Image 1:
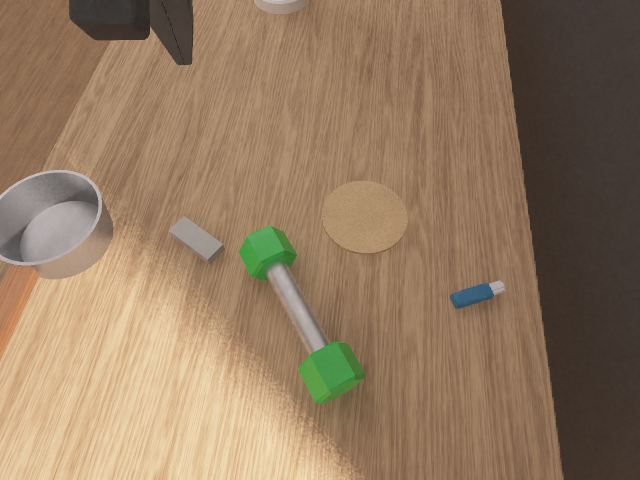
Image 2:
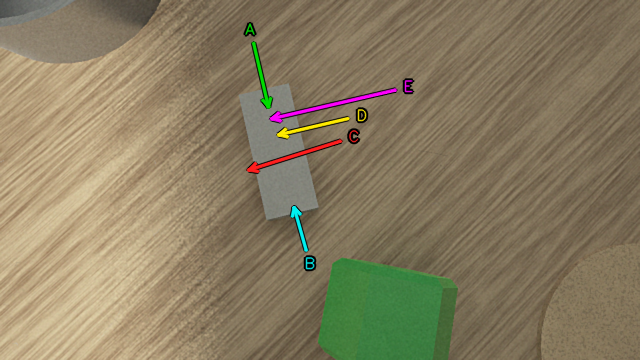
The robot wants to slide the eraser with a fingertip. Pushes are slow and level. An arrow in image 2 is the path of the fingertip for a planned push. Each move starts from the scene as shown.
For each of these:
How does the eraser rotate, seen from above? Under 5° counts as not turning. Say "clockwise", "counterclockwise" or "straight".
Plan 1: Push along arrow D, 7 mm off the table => counterclockwise
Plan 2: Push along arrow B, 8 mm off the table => straight
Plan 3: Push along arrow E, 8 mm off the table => counterclockwise
